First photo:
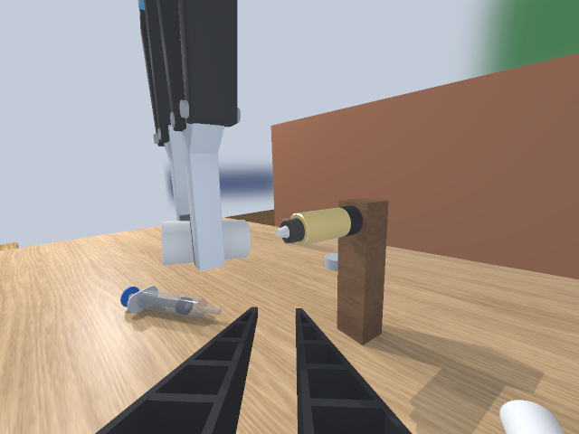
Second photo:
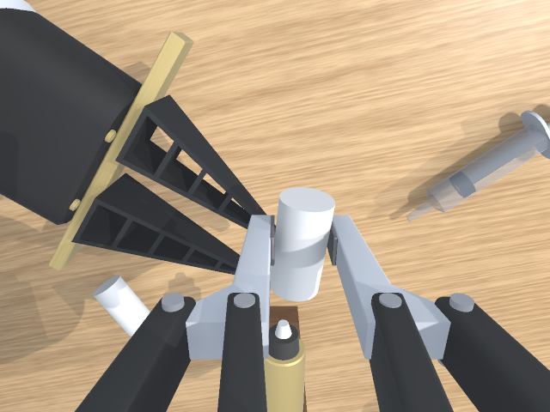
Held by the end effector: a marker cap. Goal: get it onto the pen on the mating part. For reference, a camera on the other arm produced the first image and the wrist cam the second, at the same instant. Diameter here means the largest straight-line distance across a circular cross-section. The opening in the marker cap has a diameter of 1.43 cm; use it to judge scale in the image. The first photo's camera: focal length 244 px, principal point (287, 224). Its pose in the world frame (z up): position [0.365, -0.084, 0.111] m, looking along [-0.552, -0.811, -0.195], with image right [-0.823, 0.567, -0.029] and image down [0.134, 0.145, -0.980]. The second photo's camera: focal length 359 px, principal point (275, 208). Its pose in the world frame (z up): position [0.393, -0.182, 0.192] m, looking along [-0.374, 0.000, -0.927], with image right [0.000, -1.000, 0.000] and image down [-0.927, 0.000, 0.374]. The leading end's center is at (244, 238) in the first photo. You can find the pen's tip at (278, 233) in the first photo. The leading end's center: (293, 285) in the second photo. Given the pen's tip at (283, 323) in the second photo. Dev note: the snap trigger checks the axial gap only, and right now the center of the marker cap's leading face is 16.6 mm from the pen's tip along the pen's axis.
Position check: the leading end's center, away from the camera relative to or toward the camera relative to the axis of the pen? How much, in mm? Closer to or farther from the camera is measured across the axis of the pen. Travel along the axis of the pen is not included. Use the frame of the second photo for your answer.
1 mm away
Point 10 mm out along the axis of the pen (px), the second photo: (283, 301)
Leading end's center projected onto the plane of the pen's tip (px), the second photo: (293, 322)
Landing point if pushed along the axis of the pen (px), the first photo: (274, 233)
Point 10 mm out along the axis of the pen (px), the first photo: (260, 236)
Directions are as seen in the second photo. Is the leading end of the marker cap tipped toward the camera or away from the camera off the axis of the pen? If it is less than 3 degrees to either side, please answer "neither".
Away
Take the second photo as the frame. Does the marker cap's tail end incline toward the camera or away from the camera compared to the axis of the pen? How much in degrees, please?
5 degrees toward
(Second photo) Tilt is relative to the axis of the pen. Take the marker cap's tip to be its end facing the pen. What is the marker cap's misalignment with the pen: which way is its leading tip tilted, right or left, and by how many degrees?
Left, 6 degrees
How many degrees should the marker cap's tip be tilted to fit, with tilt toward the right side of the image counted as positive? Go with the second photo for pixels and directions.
6°
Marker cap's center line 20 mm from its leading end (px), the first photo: (200, 241)
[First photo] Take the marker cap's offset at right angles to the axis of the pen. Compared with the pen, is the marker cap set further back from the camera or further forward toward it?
Further back
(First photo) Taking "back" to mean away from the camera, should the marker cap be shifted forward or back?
forward
